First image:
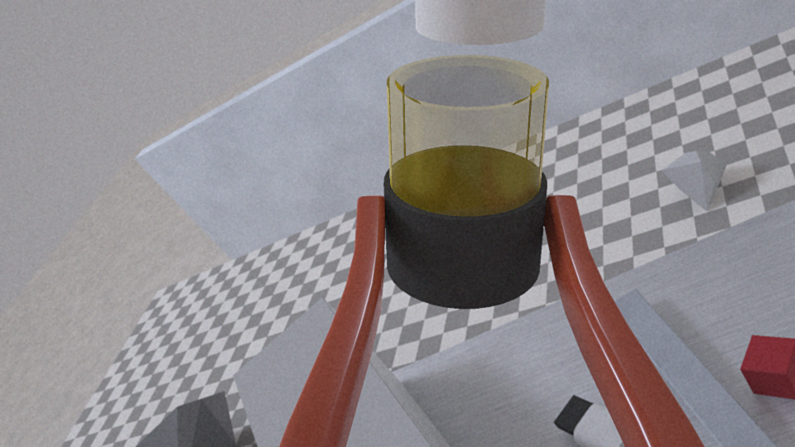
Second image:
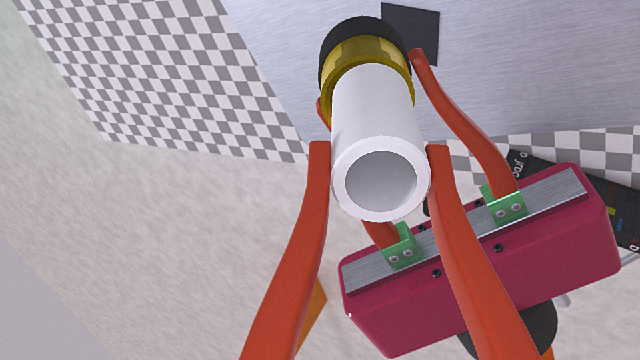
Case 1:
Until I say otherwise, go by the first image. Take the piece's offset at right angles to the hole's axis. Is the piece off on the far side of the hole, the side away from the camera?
Yes
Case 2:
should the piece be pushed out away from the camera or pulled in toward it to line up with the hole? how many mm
pulled in toward the camera, 4 mm
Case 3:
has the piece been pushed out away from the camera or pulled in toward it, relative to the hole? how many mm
pushed out away from the camera, 4 mm
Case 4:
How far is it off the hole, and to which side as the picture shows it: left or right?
2 mm to the right
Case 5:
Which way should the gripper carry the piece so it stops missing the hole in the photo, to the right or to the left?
It should carry it to the left.
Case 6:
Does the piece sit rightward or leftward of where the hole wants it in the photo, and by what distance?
Rightward, 2 mm
